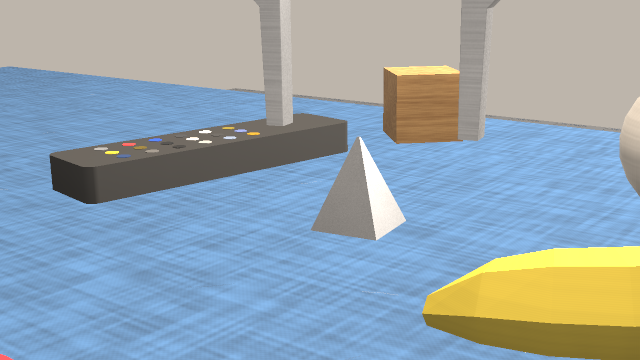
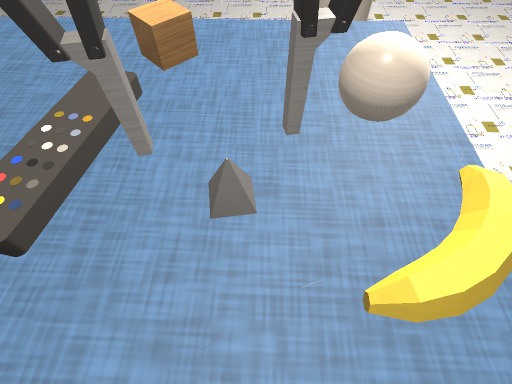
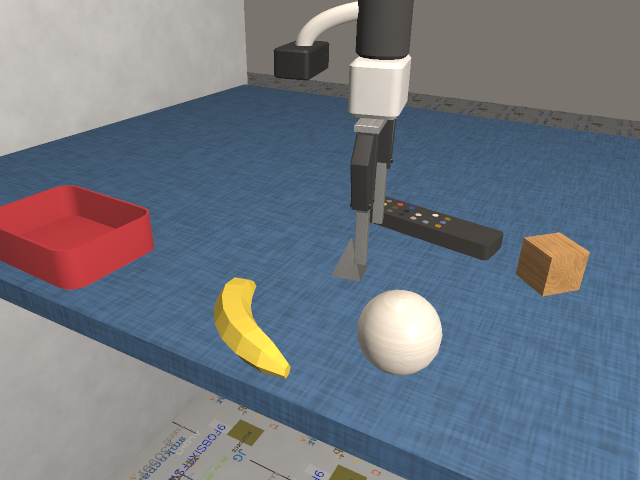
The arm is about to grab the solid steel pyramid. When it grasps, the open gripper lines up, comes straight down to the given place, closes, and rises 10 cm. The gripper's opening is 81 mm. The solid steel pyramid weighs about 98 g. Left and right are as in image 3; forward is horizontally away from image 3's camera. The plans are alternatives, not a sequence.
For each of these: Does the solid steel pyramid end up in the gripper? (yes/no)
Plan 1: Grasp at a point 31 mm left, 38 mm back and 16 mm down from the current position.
no
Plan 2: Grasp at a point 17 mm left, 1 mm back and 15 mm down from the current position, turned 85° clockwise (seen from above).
yes
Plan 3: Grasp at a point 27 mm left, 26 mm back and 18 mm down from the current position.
yes
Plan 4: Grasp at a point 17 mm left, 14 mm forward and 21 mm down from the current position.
yes
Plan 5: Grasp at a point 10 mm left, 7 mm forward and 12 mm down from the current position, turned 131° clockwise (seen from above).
no
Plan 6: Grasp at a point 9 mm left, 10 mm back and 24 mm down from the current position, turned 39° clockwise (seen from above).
no
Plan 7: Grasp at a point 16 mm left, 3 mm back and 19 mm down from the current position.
yes
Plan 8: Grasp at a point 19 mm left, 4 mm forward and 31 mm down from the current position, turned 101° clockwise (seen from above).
yes
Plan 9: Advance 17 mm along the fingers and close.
no
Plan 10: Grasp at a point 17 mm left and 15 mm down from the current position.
yes
